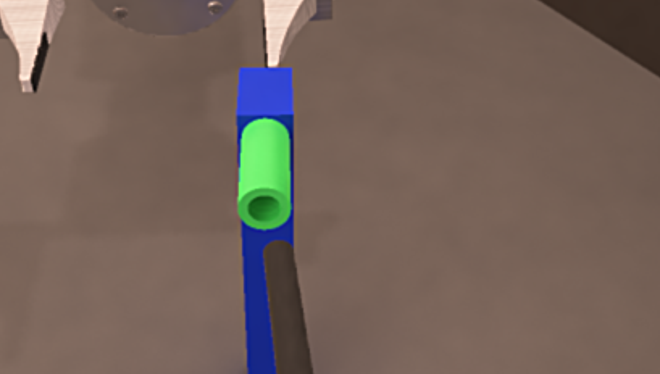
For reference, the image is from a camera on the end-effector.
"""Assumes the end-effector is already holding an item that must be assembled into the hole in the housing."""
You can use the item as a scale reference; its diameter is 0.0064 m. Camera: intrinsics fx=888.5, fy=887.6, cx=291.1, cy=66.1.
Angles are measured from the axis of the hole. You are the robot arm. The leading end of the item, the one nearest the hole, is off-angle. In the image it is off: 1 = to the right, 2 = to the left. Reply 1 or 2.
2
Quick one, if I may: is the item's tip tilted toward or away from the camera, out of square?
Away
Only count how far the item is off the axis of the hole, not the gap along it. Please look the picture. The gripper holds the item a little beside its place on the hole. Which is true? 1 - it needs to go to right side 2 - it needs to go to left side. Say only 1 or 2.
2
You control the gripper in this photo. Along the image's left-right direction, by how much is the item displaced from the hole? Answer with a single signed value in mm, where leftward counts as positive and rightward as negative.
-3 mm
